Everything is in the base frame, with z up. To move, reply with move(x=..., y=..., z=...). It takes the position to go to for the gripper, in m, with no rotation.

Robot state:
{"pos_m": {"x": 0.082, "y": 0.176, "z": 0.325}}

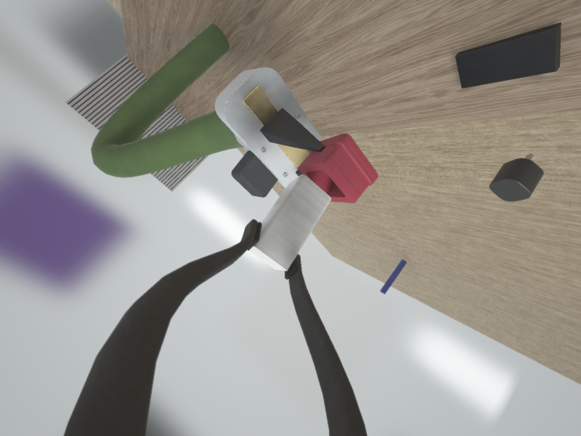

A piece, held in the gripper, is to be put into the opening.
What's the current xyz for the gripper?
{"x": 0.082, "y": 0.176, "z": 0.325}

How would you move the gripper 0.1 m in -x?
move(x=-0.018, y=0.176, z=0.325)
